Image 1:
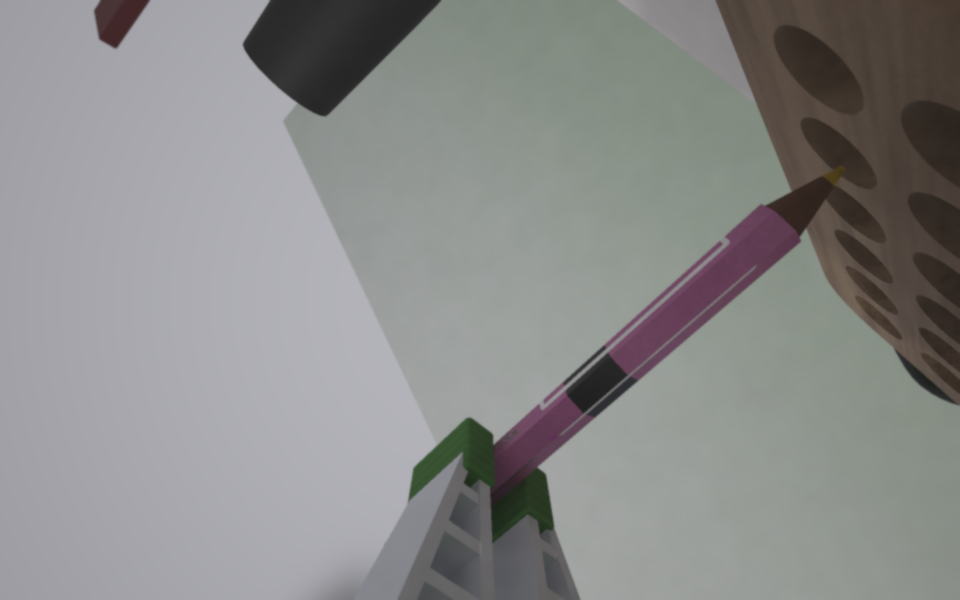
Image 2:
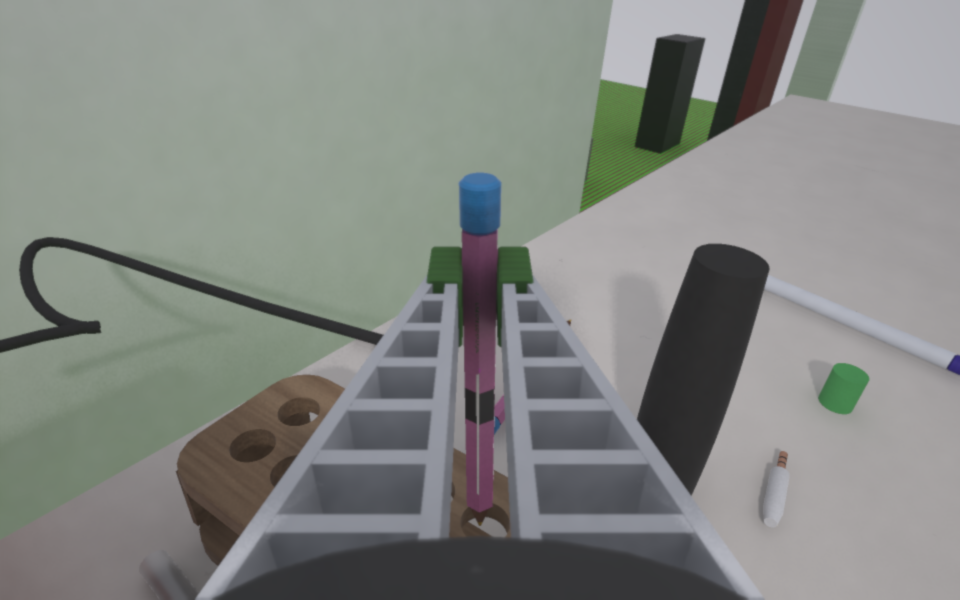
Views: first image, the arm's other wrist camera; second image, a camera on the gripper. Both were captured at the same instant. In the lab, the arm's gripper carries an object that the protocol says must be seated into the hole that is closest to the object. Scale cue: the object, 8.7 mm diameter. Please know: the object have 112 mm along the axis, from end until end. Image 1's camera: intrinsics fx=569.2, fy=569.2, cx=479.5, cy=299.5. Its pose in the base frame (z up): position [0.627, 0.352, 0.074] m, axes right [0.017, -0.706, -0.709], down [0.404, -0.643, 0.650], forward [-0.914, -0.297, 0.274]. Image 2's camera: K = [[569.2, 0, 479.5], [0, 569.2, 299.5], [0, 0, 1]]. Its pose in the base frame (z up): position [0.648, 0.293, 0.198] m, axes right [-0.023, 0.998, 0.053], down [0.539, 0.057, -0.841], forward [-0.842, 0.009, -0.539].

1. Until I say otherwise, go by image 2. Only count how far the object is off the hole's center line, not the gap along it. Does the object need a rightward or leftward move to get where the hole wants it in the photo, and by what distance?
Rightward, 2 mm
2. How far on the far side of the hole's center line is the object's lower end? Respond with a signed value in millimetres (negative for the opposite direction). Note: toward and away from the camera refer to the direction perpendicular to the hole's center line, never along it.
-2
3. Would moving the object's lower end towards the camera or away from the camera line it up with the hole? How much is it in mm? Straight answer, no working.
away, 2 mm
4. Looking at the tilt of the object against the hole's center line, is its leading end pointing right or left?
right
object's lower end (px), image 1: (843, 167)
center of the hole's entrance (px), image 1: (837, 153)
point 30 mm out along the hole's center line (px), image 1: (684, 278)
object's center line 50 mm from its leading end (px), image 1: (608, 373)
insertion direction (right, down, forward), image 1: [0.71, -0.65, -0.27]
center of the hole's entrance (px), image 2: (485, 522)
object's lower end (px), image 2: (480, 524)
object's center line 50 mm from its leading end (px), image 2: (480, 404)
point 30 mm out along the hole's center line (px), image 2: (491, 455)
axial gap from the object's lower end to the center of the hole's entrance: 1 mm
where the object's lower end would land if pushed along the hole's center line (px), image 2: (479, 527)
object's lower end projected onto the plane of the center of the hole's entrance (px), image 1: (849, 163)
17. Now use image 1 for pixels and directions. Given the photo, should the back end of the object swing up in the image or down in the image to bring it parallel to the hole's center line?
up
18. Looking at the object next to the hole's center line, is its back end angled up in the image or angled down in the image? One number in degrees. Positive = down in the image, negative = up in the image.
2.6
